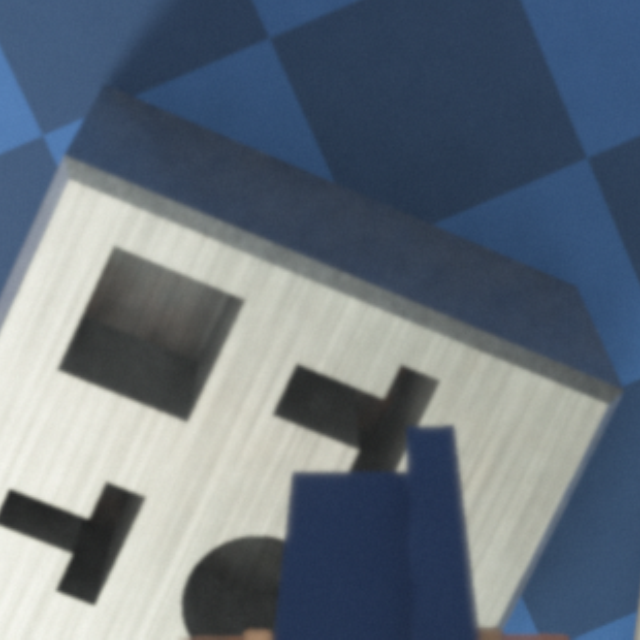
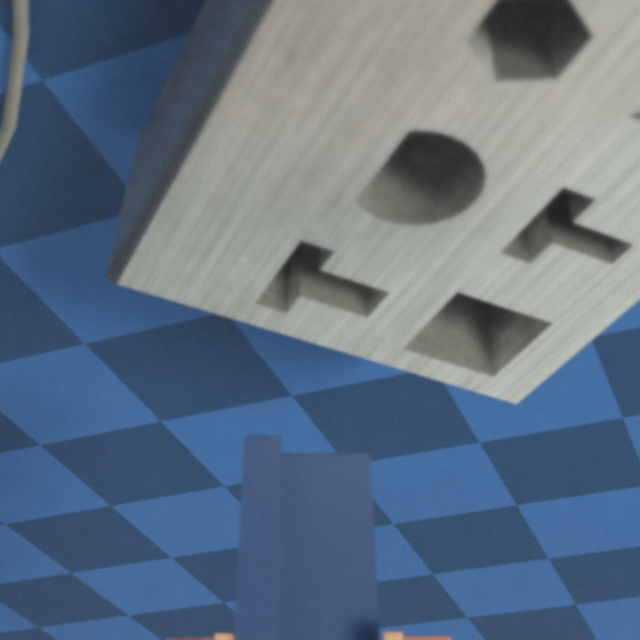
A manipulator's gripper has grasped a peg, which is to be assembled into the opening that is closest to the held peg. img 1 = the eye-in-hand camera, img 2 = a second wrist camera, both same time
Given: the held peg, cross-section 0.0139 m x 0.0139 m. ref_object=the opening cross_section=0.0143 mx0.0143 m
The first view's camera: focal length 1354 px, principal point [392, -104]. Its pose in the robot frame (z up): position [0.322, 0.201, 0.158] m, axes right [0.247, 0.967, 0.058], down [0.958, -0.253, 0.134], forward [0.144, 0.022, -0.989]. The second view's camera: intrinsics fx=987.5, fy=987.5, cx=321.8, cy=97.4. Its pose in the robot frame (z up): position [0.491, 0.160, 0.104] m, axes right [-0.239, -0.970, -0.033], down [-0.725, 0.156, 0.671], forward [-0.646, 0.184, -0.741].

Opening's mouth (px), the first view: [347, 415]
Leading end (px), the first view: [373, 499]
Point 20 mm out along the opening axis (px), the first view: [353, 531]
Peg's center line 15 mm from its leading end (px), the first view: [373, 610]
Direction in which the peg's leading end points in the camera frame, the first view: [-0.01, -0.12, 0.99]
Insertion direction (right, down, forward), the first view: [-0.06, -0.13, 0.99]
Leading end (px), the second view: [308, 463]
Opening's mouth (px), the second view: [328, 289]
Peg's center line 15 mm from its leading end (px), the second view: [308, 602]
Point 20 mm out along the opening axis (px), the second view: [323, 434]
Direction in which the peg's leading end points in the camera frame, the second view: [-0.01, -0.68, 0.73]
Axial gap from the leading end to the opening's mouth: 21.5 mm
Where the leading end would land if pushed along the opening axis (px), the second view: [315, 307]
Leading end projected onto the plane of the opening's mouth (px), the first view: [363, 379]

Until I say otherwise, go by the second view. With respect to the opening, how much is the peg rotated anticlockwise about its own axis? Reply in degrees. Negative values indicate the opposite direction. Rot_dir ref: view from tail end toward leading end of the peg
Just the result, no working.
+24.9

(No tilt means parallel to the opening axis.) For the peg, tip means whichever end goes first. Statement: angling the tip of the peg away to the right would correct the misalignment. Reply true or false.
true

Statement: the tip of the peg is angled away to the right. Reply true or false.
false

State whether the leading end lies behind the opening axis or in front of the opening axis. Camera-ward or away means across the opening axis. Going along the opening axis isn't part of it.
Behind

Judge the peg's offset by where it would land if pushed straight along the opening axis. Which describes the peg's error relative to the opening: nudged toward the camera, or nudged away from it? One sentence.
It's nudged away from the camera.

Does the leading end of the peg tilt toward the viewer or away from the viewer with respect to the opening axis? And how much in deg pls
Toward, 1.0°

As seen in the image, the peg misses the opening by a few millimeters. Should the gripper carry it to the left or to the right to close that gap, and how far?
To the right, 1.6 mm

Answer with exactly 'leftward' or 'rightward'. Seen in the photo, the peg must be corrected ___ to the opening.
rightward
